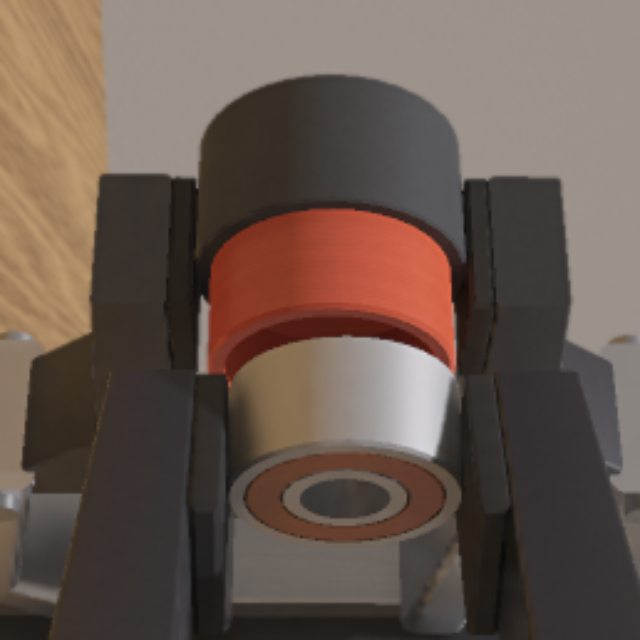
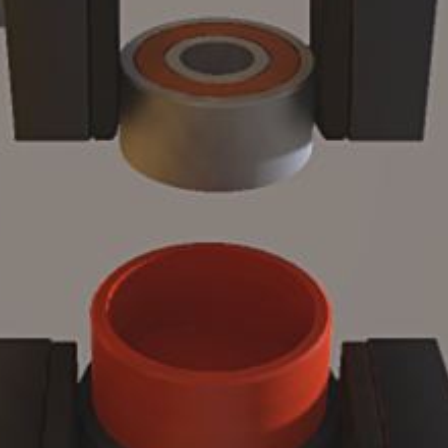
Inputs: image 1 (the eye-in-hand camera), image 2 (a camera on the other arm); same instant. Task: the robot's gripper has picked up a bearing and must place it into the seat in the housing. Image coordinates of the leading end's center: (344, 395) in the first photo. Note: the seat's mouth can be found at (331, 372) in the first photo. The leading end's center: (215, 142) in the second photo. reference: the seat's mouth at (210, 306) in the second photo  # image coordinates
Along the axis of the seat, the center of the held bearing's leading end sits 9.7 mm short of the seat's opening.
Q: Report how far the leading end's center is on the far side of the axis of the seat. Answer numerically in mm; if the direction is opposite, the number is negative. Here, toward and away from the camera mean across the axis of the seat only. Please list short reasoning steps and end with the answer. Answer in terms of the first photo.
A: The first photo: leading end at (344, 395), seat at (331, 372)
The second photo: leading end at (215, 142), seat at (210, 306)
Let g be the gap along the axis, d the offset away from the first photo's camera, and s the offset to the right in the first photo
s ≈ 1.1 mm
In the first photo it looks 1.9 mm out along the axis: 0.87 g + 0.5 d = 1.9
In the second photo it looks 15.6 mm out along the axis: 0.81 g - 0.58 d + 0.04 s = 15.6
Solving: g = 9.8 mm, d = -13.2 mm
Answer: -13.2
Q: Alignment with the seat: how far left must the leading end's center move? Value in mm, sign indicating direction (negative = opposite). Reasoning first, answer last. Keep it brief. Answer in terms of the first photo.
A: Leading end at (344, 395), seat at (331, 372)
Gap along the axis ≈ 9.7 mm
Pushed straight in, it lands at (342, 292)
Its miss has a component of 12.3 px right
Scale that way ≈ 11.71 px/mm
Offset = 12.3 / 11.71 = 1.1 mm
Answer: 1.1
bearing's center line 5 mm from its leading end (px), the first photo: (344, 452)
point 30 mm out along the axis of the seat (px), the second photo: (217, 2)
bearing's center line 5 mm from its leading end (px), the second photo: (216, 95)
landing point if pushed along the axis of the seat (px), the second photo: (213, 227)
